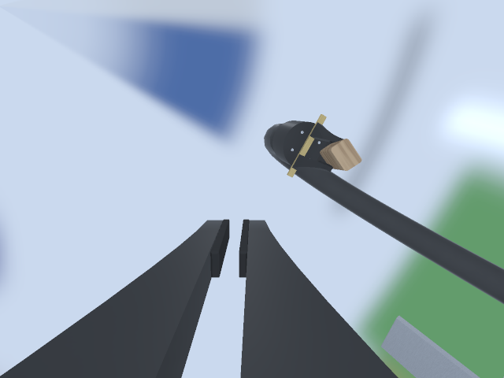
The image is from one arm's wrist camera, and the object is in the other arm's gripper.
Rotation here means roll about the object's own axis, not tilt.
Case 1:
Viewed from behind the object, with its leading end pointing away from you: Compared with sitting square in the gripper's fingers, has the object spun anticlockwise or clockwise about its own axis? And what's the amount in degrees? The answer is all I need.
Anticlockwise, 26.8°

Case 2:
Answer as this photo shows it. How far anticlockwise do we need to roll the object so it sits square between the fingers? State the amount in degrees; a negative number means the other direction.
26.8

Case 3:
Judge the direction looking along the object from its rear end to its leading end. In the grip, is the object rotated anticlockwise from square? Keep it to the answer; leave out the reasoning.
Yes

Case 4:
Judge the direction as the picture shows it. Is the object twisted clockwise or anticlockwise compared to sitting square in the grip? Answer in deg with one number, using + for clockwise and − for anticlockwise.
26.8
